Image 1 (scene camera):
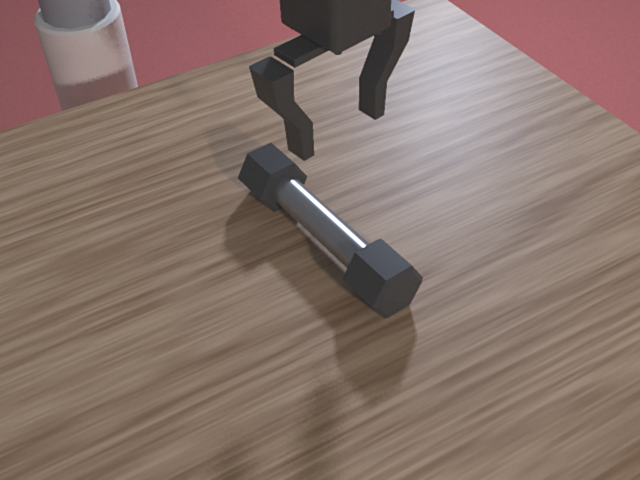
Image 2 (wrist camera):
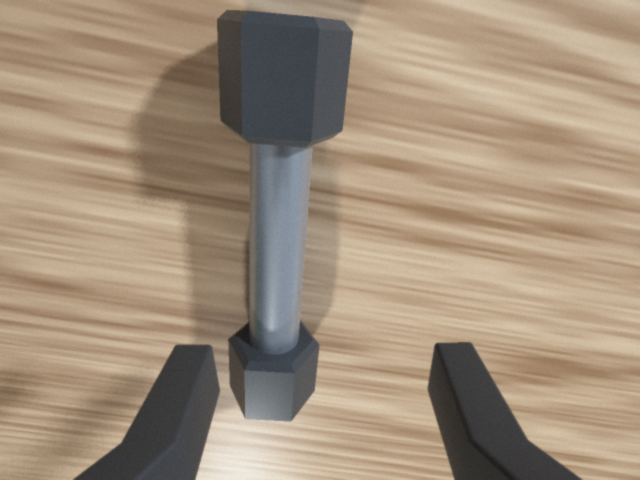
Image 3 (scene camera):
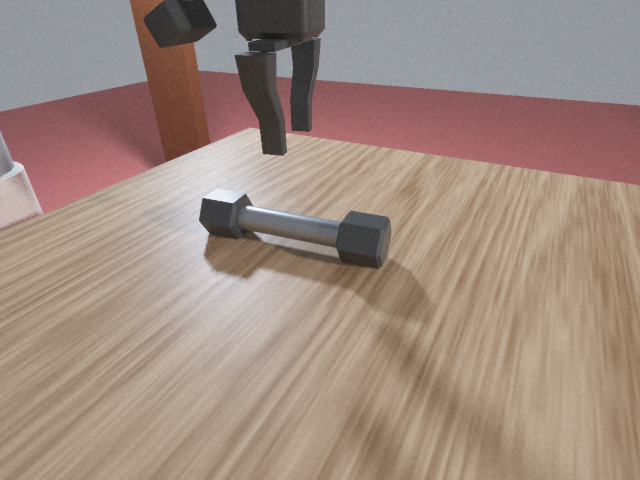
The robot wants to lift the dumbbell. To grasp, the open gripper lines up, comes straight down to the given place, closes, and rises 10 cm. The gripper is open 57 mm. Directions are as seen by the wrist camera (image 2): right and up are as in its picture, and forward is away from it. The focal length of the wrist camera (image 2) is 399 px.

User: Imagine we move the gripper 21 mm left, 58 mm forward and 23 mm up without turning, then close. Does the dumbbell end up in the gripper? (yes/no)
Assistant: no
